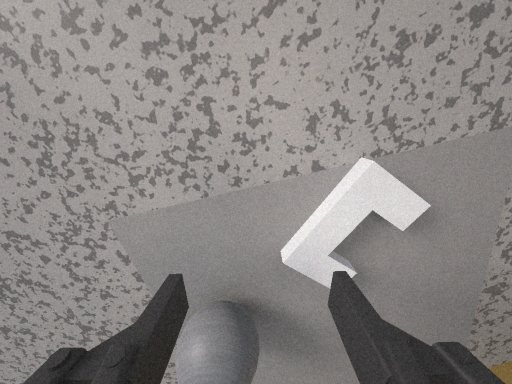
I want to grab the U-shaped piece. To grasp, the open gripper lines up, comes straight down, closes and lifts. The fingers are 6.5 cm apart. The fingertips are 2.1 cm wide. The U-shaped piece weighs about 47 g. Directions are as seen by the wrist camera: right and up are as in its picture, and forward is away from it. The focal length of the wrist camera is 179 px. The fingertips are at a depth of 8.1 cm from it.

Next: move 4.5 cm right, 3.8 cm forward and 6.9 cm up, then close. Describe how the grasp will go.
A finger hits the U-shaped piece on the way in.
